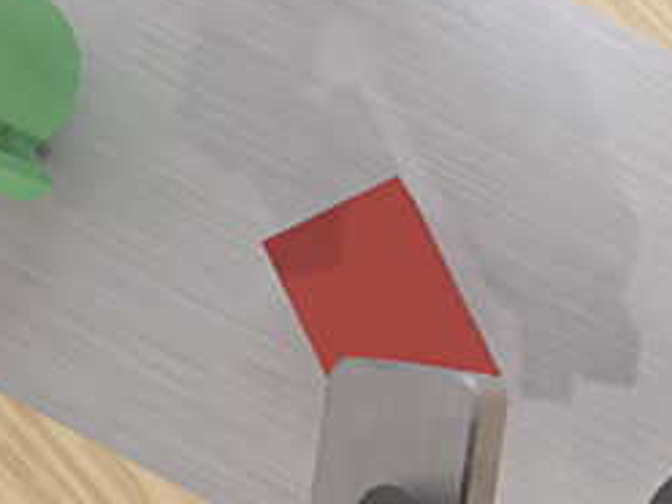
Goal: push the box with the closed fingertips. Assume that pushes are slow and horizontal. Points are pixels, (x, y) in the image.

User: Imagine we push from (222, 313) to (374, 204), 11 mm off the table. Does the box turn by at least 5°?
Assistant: Yes.
